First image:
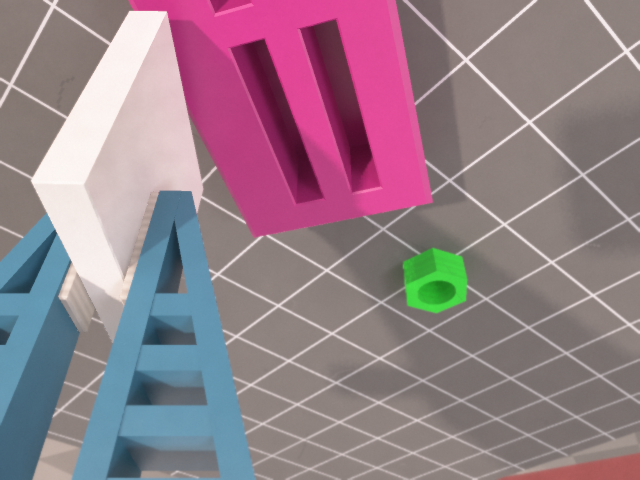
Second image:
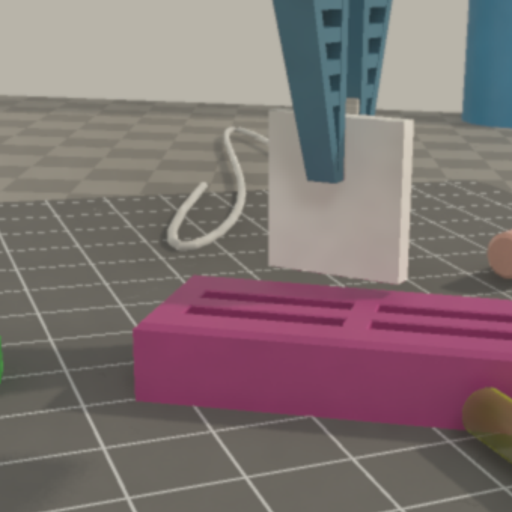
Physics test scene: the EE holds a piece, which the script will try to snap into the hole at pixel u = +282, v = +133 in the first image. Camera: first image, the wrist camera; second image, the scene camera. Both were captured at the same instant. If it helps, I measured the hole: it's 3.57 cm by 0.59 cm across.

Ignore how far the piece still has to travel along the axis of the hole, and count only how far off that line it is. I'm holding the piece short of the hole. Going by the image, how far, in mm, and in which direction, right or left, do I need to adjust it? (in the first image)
20 mm, right

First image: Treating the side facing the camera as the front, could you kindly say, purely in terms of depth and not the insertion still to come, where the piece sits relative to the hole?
In front of it

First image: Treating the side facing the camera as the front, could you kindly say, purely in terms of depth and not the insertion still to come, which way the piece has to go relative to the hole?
Toward the back

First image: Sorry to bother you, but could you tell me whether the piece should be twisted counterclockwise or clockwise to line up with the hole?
Counterclockwise

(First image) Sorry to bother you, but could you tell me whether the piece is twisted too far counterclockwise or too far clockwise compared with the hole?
Clockwise

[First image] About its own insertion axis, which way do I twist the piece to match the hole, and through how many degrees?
Counterclockwise, through 16 degrees.
